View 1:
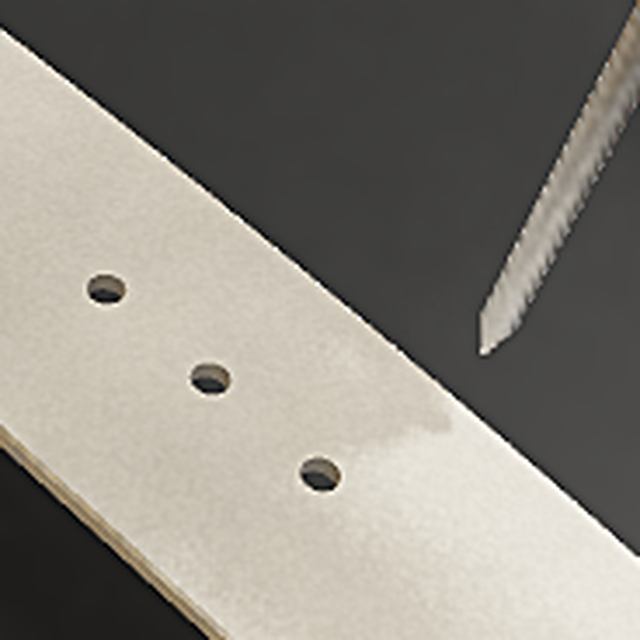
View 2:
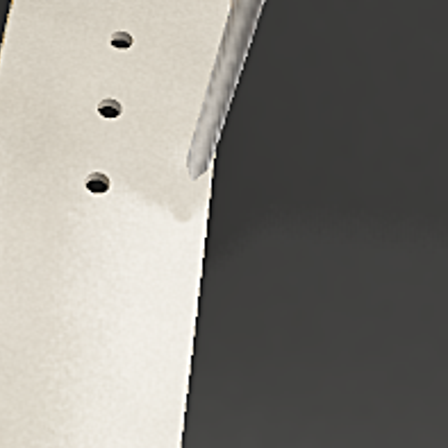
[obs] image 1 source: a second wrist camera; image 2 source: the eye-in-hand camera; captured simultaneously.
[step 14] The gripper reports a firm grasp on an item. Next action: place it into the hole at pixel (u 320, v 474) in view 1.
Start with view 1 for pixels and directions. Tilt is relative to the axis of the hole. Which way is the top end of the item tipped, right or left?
It's tipped right.
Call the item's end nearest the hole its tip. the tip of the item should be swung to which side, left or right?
right
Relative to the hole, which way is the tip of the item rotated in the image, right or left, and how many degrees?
Left, 2 degrees
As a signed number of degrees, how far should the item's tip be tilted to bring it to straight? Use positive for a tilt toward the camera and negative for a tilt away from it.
+2°
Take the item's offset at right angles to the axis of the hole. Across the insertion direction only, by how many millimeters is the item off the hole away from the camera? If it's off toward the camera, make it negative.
+9.3 mm
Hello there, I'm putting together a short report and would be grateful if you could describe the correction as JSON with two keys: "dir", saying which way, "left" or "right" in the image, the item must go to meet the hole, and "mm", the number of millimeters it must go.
{"dir": "left", "mm": 9.2}
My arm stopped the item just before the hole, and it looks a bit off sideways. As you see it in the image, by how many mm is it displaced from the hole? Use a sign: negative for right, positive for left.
-9.2 mm
